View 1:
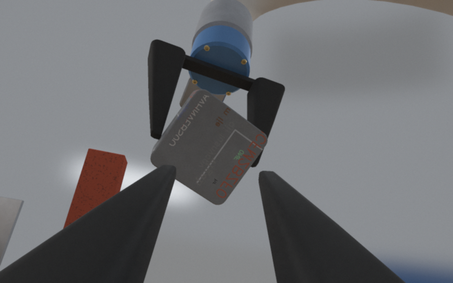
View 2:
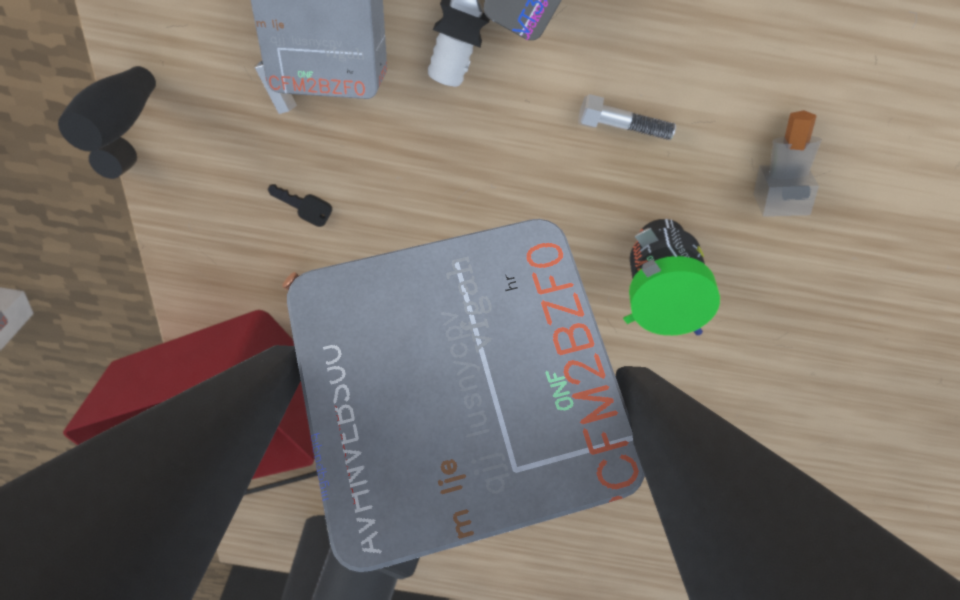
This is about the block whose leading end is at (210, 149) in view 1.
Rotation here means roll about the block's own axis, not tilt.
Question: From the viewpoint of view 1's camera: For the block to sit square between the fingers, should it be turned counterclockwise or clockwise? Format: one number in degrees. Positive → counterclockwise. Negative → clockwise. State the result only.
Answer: 18
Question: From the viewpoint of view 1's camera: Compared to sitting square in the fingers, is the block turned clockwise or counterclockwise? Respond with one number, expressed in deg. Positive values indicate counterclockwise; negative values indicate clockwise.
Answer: -18
